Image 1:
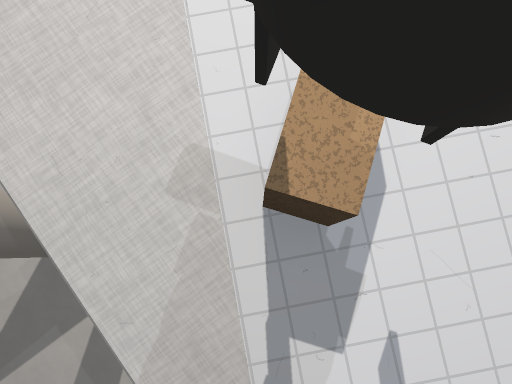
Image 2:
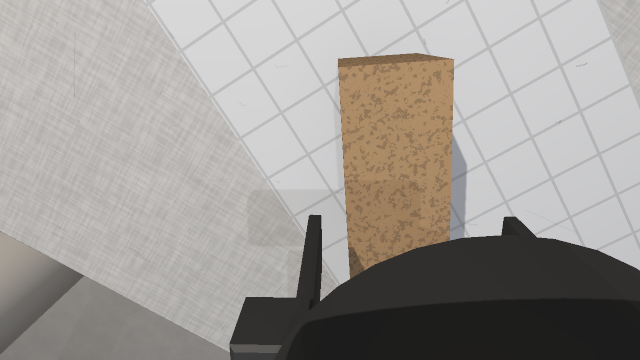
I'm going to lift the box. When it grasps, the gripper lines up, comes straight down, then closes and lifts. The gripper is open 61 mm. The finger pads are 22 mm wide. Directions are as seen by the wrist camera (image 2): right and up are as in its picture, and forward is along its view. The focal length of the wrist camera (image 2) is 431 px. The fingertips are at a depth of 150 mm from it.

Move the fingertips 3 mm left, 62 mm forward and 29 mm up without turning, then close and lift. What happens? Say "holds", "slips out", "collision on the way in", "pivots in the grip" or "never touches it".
holds

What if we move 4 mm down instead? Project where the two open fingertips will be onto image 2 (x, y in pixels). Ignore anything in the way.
[321, 253] and [498, 255]

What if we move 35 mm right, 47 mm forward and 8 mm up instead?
[398, 209] and [533, 210]

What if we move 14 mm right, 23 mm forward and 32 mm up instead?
[357, 155] and [511, 156]

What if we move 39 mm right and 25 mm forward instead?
[417, 233] and [569, 235]

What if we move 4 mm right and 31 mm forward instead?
[330, 231] and [476, 233]

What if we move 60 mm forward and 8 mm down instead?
[321, 240] and [447, 242]
